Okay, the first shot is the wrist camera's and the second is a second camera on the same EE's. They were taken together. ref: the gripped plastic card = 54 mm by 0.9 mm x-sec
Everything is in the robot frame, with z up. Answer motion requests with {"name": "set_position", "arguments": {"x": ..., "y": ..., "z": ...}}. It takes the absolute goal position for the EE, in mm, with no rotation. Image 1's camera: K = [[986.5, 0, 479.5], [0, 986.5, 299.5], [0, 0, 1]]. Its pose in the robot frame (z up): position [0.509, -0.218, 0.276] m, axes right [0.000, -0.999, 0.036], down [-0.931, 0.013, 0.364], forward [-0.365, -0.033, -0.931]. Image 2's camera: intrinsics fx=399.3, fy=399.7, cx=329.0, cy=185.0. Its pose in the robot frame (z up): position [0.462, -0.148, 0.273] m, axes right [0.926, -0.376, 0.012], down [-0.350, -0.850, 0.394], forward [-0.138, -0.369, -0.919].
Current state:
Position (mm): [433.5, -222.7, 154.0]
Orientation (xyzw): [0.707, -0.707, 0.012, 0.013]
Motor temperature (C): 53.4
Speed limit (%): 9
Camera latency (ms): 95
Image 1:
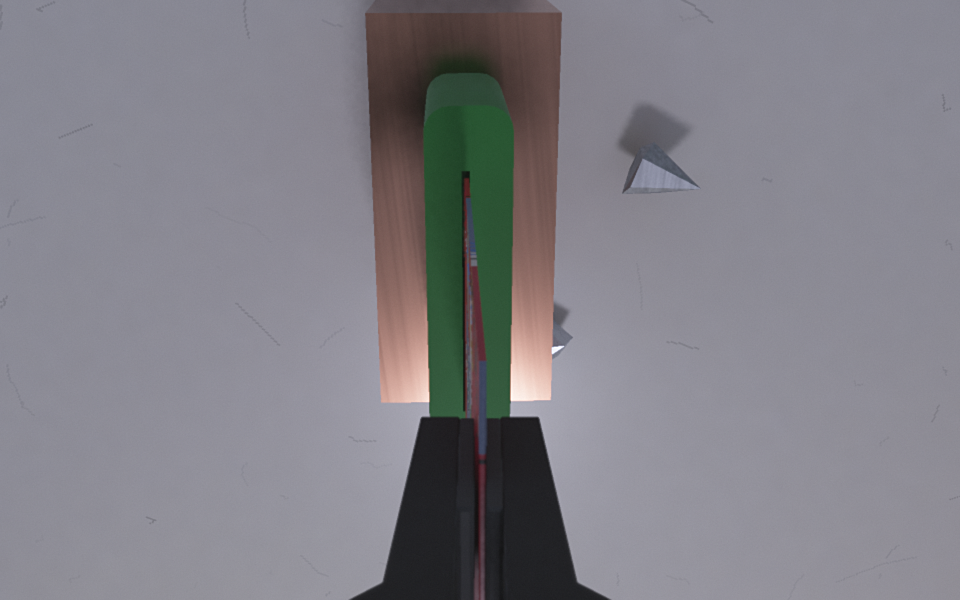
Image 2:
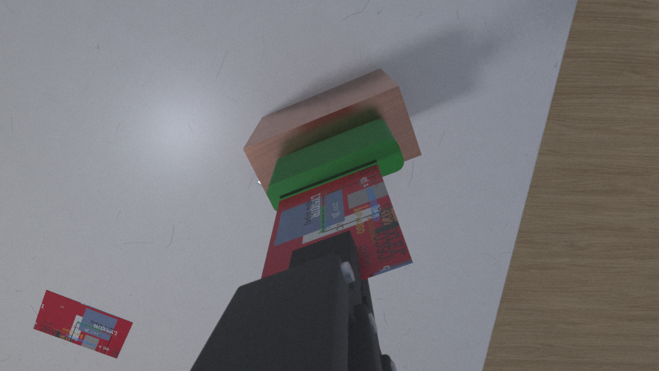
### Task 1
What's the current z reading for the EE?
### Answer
154.0
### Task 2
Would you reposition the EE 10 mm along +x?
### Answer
{"name": "set_position", "arguments": {"x": 443.5, "y": -222.7, "z": 154.0}}
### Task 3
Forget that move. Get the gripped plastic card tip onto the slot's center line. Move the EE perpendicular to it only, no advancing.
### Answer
{"name": "set_position", "arguments": {"x": 433.2, "y": -222.7, "z": 154.0}}
